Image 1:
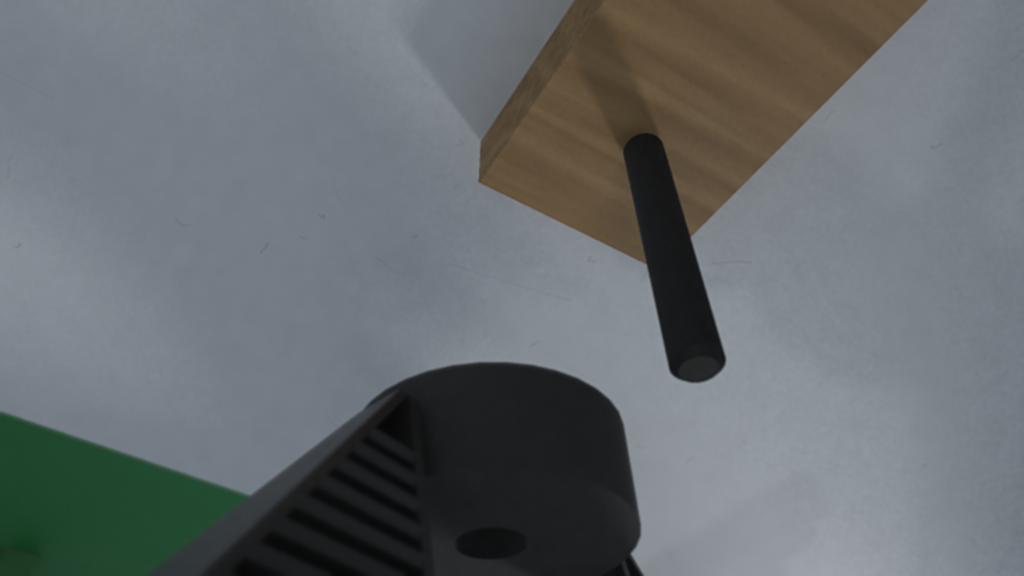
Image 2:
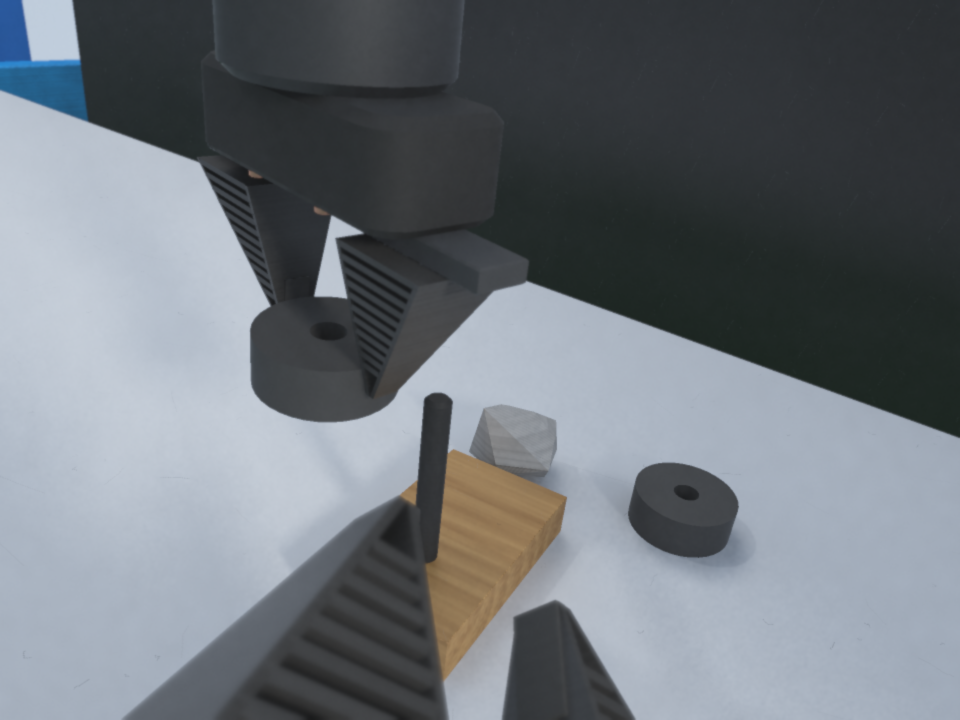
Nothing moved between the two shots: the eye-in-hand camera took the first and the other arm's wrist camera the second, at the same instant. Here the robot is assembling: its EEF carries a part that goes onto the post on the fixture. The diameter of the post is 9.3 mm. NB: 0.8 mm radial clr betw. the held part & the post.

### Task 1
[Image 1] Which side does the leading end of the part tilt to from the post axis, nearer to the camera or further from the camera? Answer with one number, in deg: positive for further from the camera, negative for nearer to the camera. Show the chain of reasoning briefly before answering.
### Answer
If it were straight, the part would be seen about 56° from end-on
It's seen about 59° from end-on
Its tail end leans 59 - 56 = 3° further from the camera, so its leading end points nearer to the camera
Answer: -3
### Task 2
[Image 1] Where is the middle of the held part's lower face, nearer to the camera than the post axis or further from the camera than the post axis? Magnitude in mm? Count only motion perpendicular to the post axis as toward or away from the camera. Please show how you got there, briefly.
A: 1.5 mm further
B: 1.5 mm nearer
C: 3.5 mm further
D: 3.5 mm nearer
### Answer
Image 1: leading end at (489, 443), post at (698, 370)
Image 2: leading end at (326, 379), post at (438, 397)
Let g be the gap along the axis, d the offset away from image 1's camera, and s the offset to the right in image 1
s ≈ -35.0 mm
In image 1 it looks 4.5 mm out along the axis: 0.78 g + 0.61 d + 0.11 s = 4.5
In image 2 it looks 2.3 mm out along the axis: 0.86 g - 0.5 d + 0.08 s = 2.3
Solving: g = 8.0 mm, d = 3.5 mm
Answer: C
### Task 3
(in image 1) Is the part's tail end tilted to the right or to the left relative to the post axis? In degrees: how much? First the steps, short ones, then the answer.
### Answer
Leading end at (489, 443)
10 mm back along its center line: (490, 500)
If it were straight, that would be at (488, 498)
The difference has a component of 1.8 px to the right
At about 6.49 px/mm, that's 1.8 / 6.49 = 0.3 mm
Its tail end leans asin(0.3 / 10) = 2° that way, so its leading end points to the left
Answer: Right, 2°
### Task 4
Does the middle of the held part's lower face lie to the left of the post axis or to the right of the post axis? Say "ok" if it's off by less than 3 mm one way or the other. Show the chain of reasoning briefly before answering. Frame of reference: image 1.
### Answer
Leading end at (489, 443), post at (698, 370)
Gap along the axis ≈ 8.1 mm
Pushed straight on, it lands at (490, 403)
Its miss has a component of 210.8 px to the left
Scale that way ≈ 6.03 px/mm
Offset = 210.8 / 6.03 = 35.0 mm
Answer: Left
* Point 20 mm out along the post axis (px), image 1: (726, 478)
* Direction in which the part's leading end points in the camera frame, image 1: [-0.04, -0.72, 0.69]
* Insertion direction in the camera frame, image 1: [0.00, -0.69, 0.73]
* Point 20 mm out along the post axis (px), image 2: (443, 341)
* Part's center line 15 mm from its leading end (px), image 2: (328, 336)
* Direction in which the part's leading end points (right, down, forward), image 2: [-0.14, 0.85, 0.51]
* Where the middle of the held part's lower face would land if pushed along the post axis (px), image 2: (326, 403)
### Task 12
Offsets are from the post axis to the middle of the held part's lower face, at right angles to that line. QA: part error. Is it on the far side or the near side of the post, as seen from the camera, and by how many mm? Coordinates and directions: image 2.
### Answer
Near side, 6.3 mm
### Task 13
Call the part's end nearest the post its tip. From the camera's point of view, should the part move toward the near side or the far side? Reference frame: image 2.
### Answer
Toward the far side.
